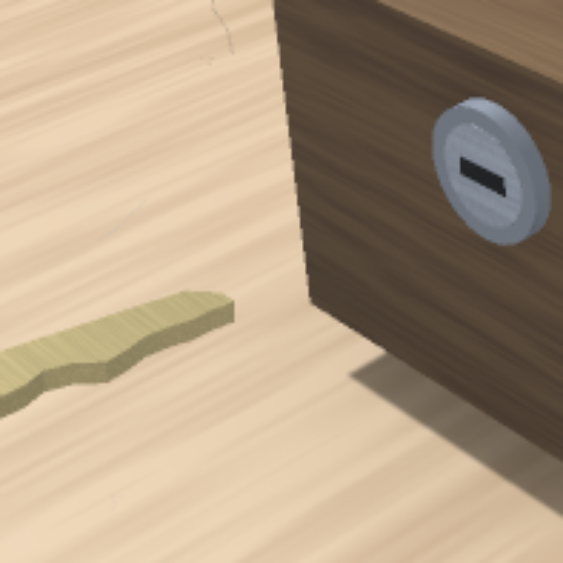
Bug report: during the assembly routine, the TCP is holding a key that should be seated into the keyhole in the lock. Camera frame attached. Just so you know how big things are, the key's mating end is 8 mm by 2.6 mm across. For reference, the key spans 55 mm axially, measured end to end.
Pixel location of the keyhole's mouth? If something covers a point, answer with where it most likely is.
(482, 176)

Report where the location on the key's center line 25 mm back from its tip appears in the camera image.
(22, 377)

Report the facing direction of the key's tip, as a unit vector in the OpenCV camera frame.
[0.71, -0.24, 0.66]

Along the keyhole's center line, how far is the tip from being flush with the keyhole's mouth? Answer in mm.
39 mm

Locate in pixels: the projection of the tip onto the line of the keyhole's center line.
(226, 311)

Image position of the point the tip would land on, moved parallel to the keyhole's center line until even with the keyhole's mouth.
(485, 172)

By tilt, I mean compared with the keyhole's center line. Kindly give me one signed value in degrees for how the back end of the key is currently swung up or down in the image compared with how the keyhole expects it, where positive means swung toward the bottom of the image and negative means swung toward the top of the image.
-8°

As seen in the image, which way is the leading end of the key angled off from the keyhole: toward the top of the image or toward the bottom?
bottom

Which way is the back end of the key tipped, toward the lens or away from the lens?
Toward the lens

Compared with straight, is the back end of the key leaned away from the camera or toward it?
Toward the camera

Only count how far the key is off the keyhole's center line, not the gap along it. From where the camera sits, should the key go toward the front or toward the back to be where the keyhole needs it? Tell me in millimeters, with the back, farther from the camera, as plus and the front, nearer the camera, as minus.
+1 mm

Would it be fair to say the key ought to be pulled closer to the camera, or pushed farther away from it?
pushed
